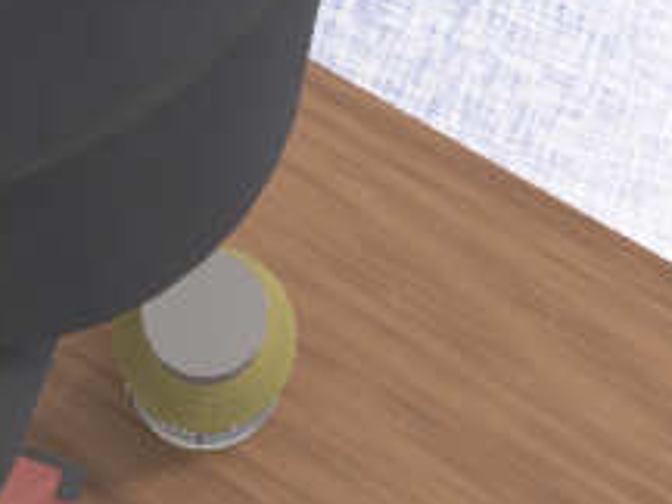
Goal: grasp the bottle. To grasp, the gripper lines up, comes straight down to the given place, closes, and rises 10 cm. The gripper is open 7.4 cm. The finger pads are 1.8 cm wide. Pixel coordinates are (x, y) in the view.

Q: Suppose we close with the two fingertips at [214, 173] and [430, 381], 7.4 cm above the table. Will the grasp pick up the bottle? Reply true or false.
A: false
